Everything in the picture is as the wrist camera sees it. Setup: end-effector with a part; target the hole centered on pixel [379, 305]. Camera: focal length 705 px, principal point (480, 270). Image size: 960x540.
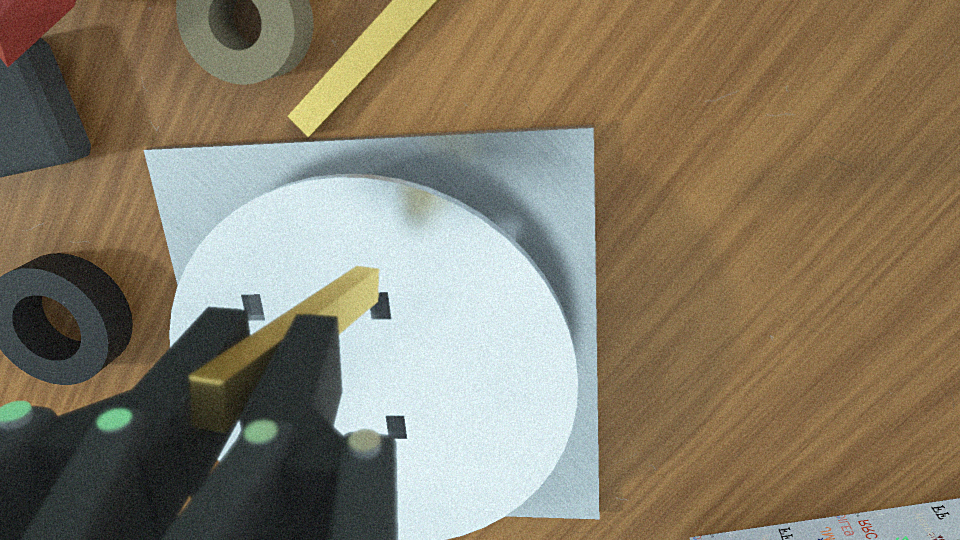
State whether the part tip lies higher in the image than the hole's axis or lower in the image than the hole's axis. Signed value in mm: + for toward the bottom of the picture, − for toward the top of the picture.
-20.1

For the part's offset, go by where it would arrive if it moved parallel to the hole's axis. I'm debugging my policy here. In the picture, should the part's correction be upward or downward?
Downward

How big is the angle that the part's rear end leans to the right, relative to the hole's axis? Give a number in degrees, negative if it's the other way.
-4

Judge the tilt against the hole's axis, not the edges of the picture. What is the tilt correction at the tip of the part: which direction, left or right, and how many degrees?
Left, 4°

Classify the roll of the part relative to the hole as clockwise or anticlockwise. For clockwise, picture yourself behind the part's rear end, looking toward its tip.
clockwise

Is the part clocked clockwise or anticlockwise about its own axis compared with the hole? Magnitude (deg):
8 deg clockwise

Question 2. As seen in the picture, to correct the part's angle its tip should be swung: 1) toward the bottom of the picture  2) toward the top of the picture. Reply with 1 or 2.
2

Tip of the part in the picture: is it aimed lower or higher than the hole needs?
lower

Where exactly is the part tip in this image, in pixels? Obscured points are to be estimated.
(368, 283)

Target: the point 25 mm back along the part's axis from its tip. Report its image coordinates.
(329, 312)

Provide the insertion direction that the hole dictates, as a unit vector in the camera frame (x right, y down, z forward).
[0.13, -0.37, 0.92]

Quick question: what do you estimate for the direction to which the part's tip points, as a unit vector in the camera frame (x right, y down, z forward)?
[0.20, -0.25, 0.95]

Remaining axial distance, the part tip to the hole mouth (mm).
28.6 mm

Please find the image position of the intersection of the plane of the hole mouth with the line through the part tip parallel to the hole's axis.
(394, 245)

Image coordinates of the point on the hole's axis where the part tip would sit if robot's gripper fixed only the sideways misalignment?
(351, 350)

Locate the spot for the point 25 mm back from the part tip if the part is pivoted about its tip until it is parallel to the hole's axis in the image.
(337, 326)
